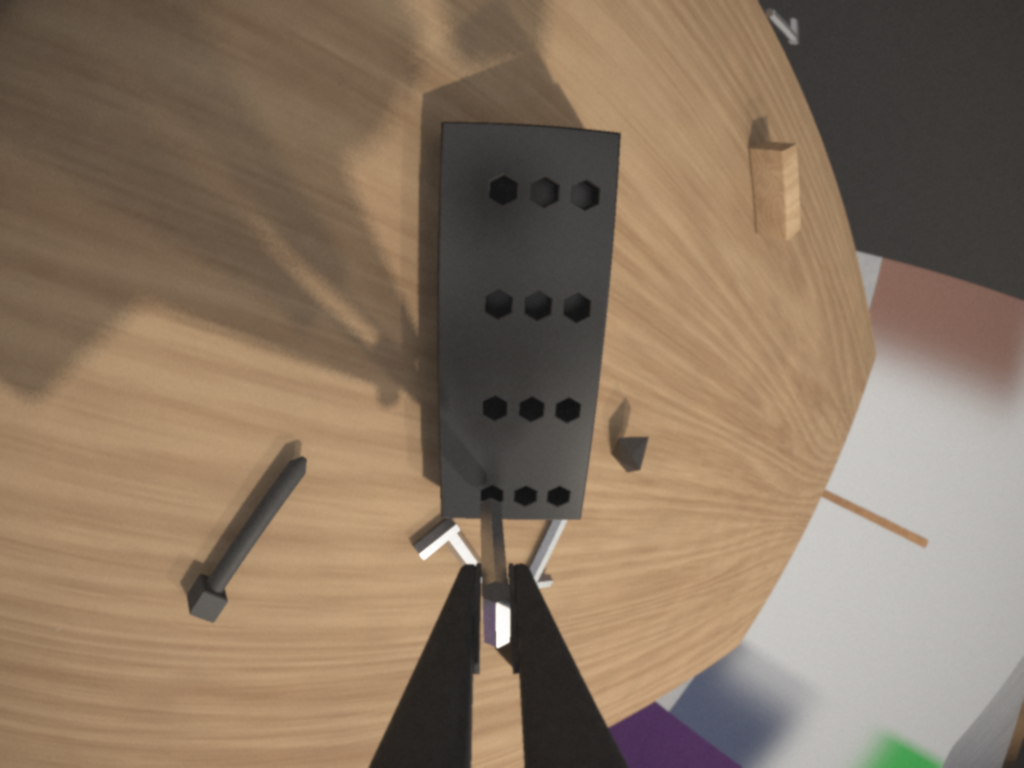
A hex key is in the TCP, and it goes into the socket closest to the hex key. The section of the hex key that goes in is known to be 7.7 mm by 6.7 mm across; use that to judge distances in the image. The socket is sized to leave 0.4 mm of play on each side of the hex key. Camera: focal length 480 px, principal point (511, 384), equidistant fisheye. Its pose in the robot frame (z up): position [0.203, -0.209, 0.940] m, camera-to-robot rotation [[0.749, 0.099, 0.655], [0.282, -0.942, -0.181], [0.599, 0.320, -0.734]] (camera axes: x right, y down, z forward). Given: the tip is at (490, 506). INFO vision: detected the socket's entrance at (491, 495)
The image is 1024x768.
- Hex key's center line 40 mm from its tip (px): (495, 598)
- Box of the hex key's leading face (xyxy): [481, 498, 499, 514]
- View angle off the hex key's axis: 36°
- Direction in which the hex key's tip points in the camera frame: [-0.07, -0.37, 0.93]
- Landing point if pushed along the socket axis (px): (490, 493)
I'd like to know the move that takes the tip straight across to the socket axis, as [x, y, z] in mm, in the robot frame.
[0.6, -0.7, 0.2]
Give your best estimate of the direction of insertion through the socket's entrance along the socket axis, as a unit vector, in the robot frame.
[0.55, 0.17, -0.82]
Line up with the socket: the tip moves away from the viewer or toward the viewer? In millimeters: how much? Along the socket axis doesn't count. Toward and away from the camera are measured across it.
Away, 1 mm
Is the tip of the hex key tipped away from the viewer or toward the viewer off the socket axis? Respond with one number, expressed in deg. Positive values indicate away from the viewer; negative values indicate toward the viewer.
0
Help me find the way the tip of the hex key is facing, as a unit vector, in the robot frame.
[0.52, 0.16, -0.84]
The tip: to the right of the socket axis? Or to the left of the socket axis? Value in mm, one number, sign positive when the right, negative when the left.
0
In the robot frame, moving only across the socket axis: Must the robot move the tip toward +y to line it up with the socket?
No
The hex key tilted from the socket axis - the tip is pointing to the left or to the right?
Left
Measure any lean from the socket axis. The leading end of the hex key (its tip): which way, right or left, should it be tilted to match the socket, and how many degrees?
Right, 2°
